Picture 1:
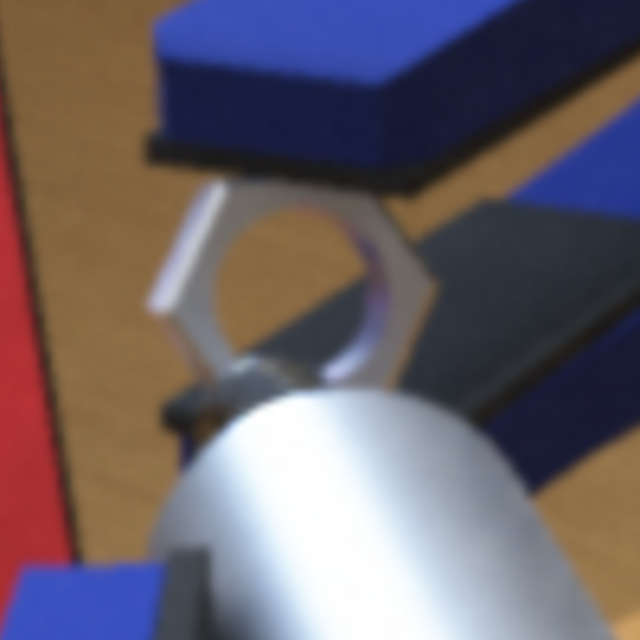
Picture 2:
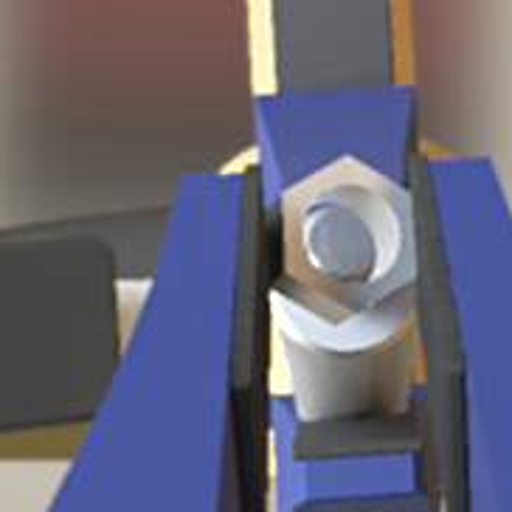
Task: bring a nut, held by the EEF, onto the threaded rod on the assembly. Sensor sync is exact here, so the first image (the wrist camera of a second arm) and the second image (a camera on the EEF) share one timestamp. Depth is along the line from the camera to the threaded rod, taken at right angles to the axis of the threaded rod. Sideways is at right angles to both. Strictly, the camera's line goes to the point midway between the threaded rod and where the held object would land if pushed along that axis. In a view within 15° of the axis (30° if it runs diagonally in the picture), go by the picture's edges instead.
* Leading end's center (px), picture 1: (302, 296)
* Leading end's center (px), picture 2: (330, 250)
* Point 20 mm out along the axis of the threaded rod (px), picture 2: (341, 168)
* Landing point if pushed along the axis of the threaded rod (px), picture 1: (355, 391)
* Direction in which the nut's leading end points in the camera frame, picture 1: [0.24, 0.02, -0.97]
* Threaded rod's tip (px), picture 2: (344, 240)
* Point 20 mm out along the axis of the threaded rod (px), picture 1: (184, 256)
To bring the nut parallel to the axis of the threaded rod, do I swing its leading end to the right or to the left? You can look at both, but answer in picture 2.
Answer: Right
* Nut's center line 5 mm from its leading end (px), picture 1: (284, 294)
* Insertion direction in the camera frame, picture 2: [-0.05, 0.33, 0.94]
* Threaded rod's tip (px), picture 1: (268, 429)
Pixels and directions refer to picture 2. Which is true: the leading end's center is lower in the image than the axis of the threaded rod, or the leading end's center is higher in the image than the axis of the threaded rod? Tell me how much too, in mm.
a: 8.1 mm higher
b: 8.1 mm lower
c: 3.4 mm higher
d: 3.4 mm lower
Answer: d
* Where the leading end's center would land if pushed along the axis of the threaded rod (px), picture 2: (332, 283)
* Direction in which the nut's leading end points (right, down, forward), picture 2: [-0.36, 0.32, 0.88]
